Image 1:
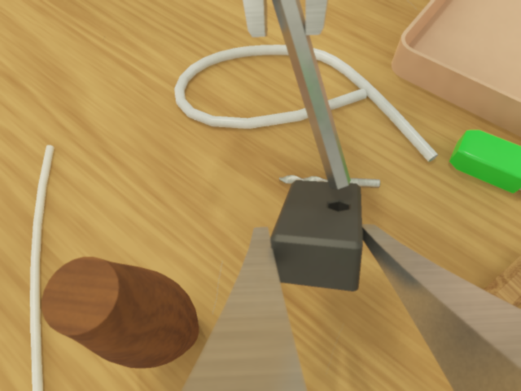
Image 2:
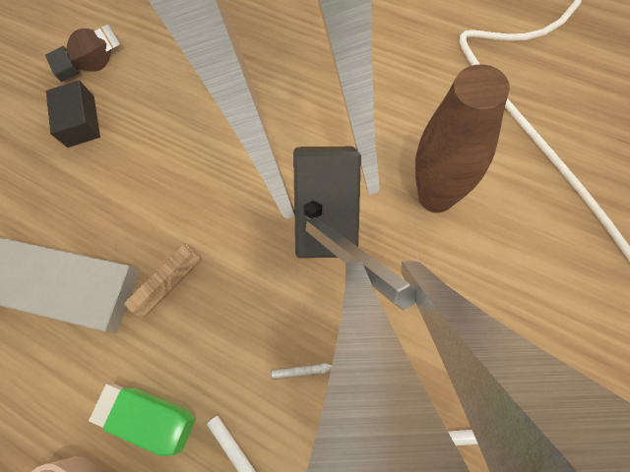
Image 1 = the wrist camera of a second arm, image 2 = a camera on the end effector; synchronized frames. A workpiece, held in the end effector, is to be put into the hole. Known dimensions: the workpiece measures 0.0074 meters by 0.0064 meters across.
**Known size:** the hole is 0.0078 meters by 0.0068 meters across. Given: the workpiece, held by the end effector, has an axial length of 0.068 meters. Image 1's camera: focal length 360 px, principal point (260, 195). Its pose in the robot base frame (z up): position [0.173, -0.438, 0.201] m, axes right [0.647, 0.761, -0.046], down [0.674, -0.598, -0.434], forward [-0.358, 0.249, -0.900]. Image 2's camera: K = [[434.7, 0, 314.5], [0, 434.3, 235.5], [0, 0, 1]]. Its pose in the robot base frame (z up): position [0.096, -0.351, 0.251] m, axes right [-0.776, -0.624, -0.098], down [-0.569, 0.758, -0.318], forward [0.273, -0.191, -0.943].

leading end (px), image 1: (340, 185)
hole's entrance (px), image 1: (338, 205)
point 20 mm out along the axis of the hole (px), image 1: (342, 146)
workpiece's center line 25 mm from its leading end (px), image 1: (319, 114)
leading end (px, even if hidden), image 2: (313, 225)
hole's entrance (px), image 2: (313, 210)
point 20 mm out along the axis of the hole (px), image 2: (315, 226)
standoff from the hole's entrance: 5.2 mm
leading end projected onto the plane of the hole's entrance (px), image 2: (312, 221)
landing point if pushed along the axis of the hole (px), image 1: (339, 199)
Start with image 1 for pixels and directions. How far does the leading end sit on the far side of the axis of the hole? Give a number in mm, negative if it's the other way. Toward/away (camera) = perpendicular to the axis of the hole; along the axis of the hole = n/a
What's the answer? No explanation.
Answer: 4.6
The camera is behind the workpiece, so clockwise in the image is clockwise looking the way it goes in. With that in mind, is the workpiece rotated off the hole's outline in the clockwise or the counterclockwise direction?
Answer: It's rotated off in the clockwise direction.
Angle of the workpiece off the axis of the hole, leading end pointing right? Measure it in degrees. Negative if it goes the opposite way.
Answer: 18
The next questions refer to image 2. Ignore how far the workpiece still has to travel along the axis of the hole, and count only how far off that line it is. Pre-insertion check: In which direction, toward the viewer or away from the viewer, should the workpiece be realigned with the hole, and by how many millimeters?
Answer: Toward the viewer, 4.5 mm
